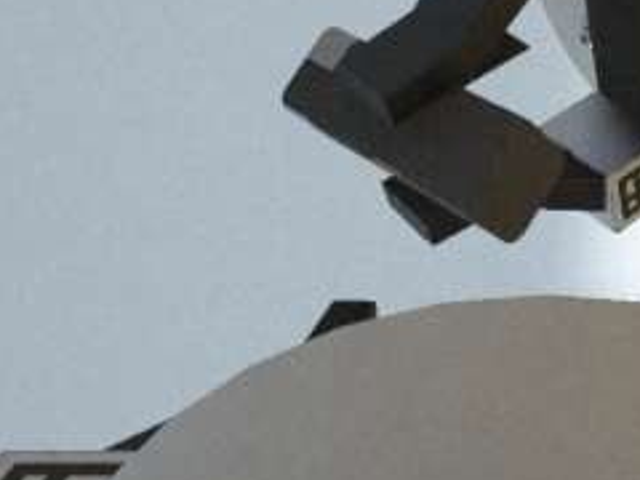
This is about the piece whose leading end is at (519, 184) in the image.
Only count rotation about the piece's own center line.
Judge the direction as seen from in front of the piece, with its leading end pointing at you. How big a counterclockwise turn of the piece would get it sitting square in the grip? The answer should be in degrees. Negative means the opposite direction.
-28
